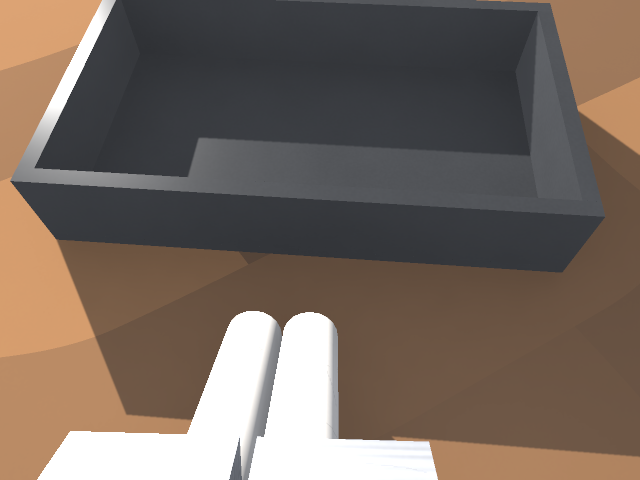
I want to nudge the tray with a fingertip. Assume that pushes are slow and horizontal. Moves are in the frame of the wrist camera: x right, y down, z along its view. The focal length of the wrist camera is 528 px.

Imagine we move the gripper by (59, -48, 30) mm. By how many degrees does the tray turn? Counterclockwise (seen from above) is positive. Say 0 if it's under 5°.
27
